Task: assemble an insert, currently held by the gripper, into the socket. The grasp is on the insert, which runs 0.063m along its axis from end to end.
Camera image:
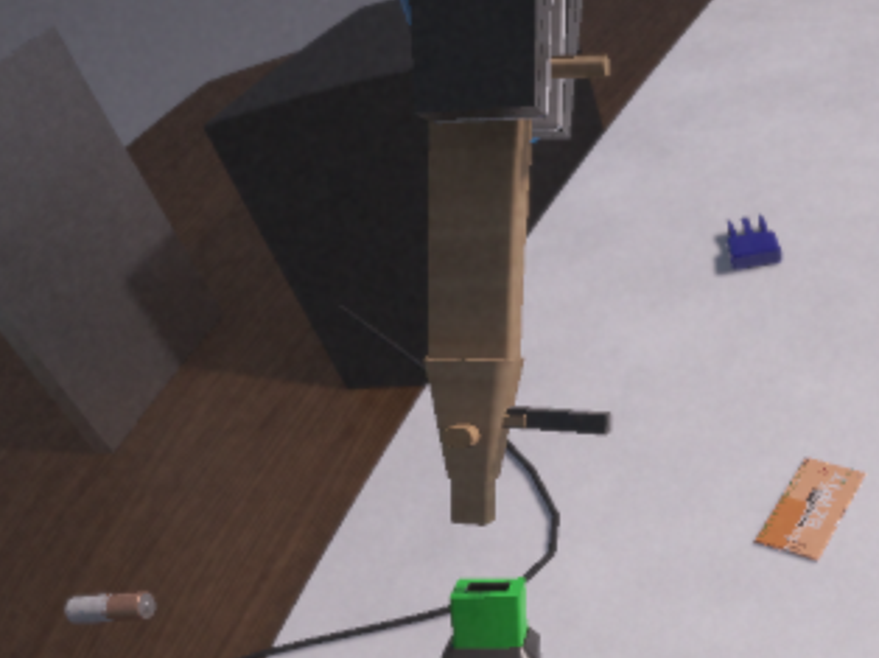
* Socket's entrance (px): (487, 587)
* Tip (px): (473, 521)
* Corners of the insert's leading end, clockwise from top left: (451, 523), (462, 516), (495, 520), (485, 526)
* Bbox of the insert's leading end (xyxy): [451, 516, 495, 526]
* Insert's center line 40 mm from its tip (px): (479, 151)
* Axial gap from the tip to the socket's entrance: 8.1 mm
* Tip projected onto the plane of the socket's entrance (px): (477, 590)
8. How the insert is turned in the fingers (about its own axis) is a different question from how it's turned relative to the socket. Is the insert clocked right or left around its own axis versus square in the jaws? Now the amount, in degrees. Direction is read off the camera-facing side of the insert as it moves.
Unclear from this view: probably between 31.0° left and 5.0° right. I'd look again from closer, or from another side.
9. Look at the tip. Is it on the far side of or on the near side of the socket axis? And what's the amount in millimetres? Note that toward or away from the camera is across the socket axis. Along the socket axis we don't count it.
Near side, 1.1 mm
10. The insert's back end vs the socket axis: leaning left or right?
Right
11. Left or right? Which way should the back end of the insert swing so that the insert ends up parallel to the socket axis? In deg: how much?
Left, 2.6°
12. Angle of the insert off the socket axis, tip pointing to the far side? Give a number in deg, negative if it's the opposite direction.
0.7
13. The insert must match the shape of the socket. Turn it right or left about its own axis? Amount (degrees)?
Unclear from this view: somewhere between 3.0° right and 38.0° right. I'd look again from closer, or from another side.
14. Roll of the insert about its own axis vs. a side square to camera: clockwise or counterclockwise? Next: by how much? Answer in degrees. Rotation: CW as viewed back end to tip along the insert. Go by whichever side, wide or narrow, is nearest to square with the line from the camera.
Can't tell exactly from this view: probably between 53.0° clockwise and 18.0° clockwise. A closer look or another angle would help.
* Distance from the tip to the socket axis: 1.6 mm
